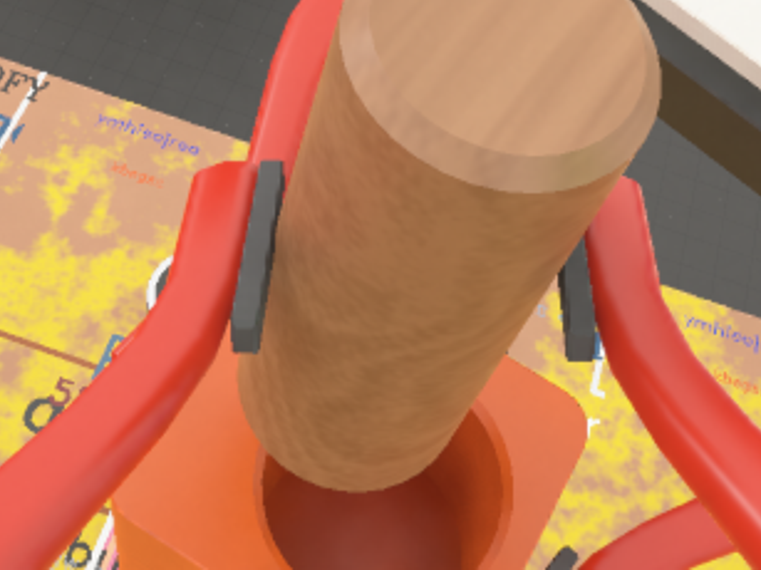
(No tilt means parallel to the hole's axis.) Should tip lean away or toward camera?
away
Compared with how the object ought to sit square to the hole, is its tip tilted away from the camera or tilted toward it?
Toward it
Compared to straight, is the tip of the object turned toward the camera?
Yes
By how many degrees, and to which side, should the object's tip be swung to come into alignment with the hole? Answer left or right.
4 degrees, right
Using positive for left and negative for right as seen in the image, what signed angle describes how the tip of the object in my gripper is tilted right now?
4°
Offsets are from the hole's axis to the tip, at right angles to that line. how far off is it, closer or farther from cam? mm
farther, 4.7 mm
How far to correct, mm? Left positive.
-7.8 mm
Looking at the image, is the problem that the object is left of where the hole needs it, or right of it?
It's left of it.
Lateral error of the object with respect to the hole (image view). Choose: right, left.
Left
